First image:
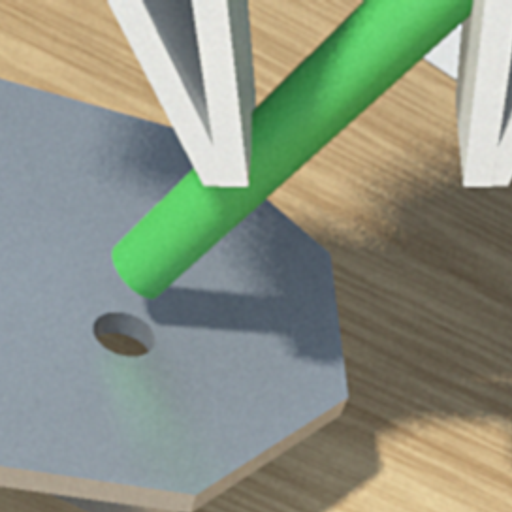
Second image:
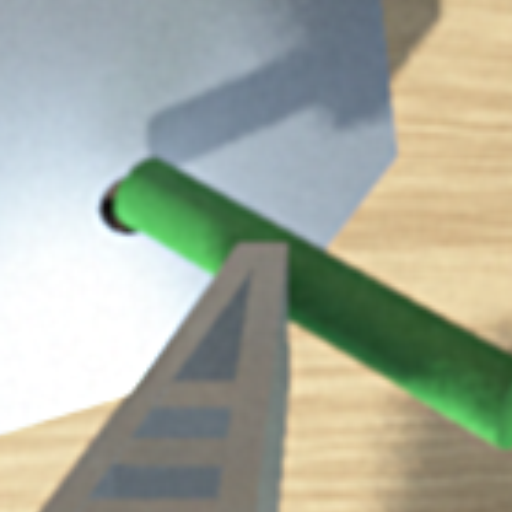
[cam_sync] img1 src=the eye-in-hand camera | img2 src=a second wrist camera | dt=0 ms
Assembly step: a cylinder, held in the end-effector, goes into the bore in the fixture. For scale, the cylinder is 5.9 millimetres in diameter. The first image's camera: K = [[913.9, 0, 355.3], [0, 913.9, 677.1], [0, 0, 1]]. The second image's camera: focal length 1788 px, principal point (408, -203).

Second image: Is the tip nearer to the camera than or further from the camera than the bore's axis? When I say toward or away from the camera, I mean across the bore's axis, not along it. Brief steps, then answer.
The second image: tip at (143, 191), bore at (134, 204)
The first image: tip at (136, 271), bore at (124, 334)
Let g be the gap along the axis, d the offset away from the second image's camera, and s the offset to the right in the second image
s ≈ 1.1 mm
In the second image it looks -0.8 mm out along the axis: 0.59 g + 0.8 d = -0.8
In the first image it looks 6.0 mm out along the axis: 0.75 g - 0.64 d + 0.14 s = 6.0
Solving: g = 4.3 mm, d = -4.1 mm
Answer: nearer
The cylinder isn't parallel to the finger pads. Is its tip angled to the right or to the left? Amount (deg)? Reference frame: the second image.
left, 49°
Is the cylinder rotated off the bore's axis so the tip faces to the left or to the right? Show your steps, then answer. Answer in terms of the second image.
Tip at (143, 191)
30 mm back along its center line: (420, 350)
If it were straight, that would be at (232, 440)
The difference has a component of 211.5 px to the right
At about 14.49 px/mm, that's 211.5 / 14.49 = 14.6 mm
Its back end leans asin(14.6 / 30) = 29° that way, so its tip points to the left
Answer: left
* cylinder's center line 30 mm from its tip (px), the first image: (368, 53)
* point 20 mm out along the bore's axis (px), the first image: (155, 145)
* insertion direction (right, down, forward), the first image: [-0.33, 0.48, 0.81]
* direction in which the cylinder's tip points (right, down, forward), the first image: [-0.76, 0.34, 0.56]
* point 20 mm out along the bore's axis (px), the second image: (186, 354)
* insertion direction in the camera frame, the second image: [-0.33, -0.37, 0.87]
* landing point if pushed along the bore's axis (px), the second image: (133, 162)
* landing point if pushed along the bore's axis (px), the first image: (131, 306)
